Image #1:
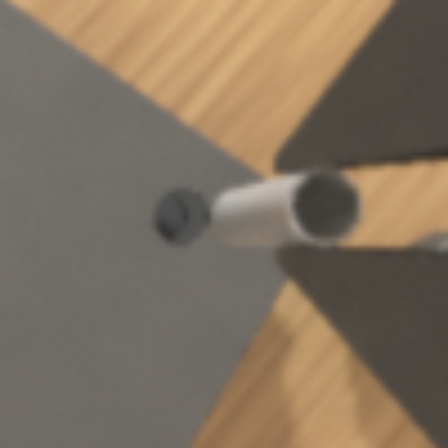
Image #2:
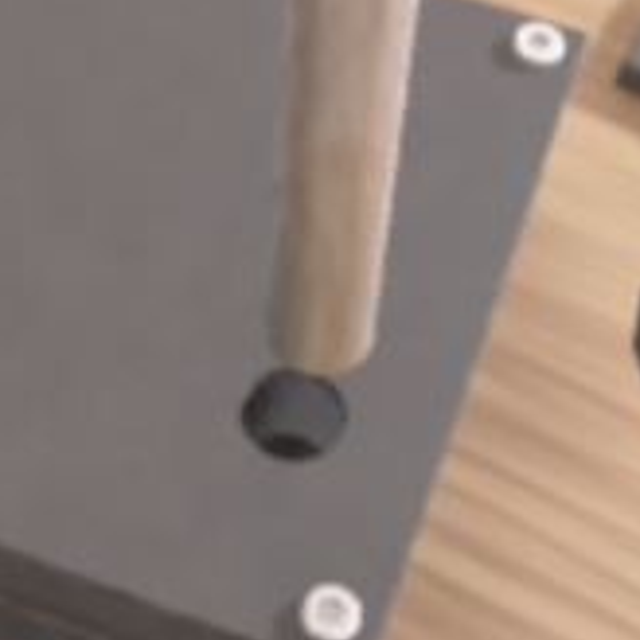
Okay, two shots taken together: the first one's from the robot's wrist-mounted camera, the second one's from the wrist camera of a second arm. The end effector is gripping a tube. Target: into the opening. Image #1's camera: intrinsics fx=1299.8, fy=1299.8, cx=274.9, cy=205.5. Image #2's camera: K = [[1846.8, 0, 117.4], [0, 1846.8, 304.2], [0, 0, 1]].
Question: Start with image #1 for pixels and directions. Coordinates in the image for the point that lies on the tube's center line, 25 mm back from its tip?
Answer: [262, 214]
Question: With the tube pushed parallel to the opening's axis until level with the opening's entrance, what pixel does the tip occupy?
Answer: [200, 218]
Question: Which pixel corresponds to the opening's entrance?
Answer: [182, 217]
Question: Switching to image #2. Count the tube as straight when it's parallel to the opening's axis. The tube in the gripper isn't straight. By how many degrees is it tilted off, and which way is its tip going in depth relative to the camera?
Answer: 9°, tip toward the camera
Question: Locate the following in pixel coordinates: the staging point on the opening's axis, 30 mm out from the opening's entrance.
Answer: [316, 270]
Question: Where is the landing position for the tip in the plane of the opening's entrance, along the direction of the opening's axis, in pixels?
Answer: [299, 444]
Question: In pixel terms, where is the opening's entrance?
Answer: [293, 413]
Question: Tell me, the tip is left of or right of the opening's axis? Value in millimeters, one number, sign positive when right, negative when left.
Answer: 1
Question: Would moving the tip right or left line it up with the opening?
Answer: left
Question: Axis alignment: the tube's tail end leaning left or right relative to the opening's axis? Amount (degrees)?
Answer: 3° left
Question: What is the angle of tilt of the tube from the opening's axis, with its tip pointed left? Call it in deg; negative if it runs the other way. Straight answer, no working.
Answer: -3
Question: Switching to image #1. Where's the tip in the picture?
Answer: [238, 218]
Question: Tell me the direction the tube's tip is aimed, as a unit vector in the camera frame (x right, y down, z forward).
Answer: [-0.19, 0.03, 0.98]
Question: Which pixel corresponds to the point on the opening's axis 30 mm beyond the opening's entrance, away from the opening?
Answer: [228, 216]
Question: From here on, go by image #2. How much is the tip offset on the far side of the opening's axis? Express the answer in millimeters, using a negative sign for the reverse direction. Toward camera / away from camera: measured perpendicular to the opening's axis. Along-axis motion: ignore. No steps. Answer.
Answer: -4
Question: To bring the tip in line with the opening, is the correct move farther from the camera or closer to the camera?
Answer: farther
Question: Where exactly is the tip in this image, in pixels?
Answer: [319, 334]
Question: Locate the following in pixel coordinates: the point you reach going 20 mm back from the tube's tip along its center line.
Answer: [333, 192]
